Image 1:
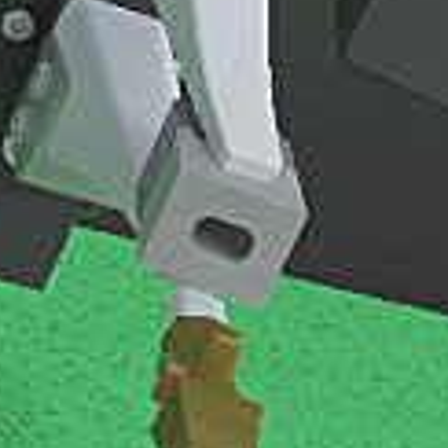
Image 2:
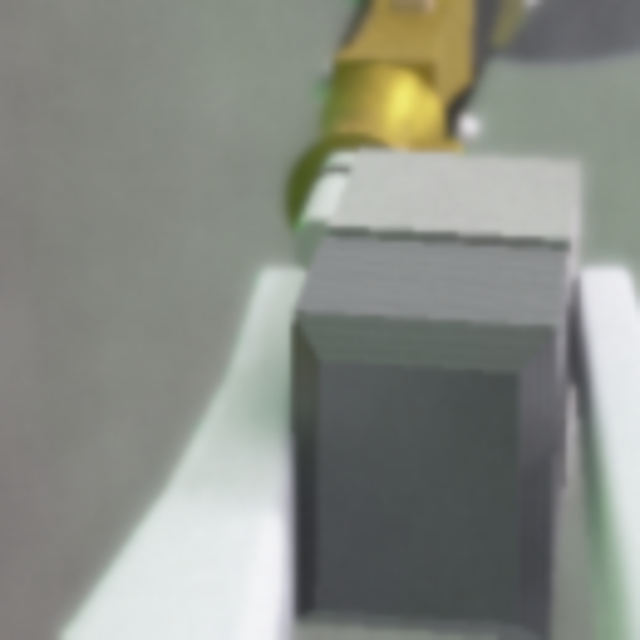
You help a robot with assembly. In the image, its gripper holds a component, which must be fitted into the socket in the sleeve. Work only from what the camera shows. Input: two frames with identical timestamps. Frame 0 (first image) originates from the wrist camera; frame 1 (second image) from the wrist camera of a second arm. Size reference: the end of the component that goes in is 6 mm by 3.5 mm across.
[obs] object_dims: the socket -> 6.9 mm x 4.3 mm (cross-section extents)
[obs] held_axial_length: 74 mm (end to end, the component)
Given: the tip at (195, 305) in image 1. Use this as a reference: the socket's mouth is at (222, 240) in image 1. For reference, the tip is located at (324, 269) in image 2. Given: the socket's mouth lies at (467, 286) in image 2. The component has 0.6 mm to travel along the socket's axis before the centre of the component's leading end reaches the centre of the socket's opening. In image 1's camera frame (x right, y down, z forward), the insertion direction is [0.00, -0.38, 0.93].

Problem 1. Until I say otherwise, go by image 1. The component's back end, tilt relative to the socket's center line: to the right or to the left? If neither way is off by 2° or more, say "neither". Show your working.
Tip at (195, 305)
20 mm back along its center line: (204, 396)
If it were straight, that would be at (204, 396)
The difference has a component of 0.0 px to the left
At about 10.1 px/mm, that's 0.0 / 10.1 = 0.0 mm
Its back end leans asin(0.0 / 20) = 0° that way
Final answer: neither
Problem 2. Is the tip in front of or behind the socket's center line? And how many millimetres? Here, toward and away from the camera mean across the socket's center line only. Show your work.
Image 1: tip at (195, 305), socket at (222, 240)
Image 2: tip at (324, 269), socket at (467, 286)
Let g be the gap along the axis, d the offset away from image 1's camera, and s the offset to the right in image 1
s ≈ -3.7 mm
In image 1 it looks 6.7 mm out along the axis: 0.42 g + 0.91 d + 0.02 s = 6.7
In image 2 it looks -7.9 mm across the axis (right is positive): -0.96 d + 0.28 s = -7.9
Solving: g = 0.6 mm, d = 7.2 mm
Final answer: behind, 7.2 mm
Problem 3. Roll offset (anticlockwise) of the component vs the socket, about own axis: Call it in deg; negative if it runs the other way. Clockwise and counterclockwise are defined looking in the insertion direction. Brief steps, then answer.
Across its tip, its midline runs from (170, 295) to (221, 314)
Matched to the socket, that would run from (170, 296) to (221, 314)
So it's rolled about 0°
Final answer: 0
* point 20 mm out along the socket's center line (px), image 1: (233, 326)
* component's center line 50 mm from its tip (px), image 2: (425, 19)
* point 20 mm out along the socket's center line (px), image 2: (497, 163)
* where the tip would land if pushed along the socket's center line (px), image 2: (323, 273)
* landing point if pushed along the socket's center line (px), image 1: (195, 302)
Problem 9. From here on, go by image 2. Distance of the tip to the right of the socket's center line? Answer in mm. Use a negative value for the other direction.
-7.8
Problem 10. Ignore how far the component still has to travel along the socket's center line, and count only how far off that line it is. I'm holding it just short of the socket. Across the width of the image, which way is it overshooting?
To the left.
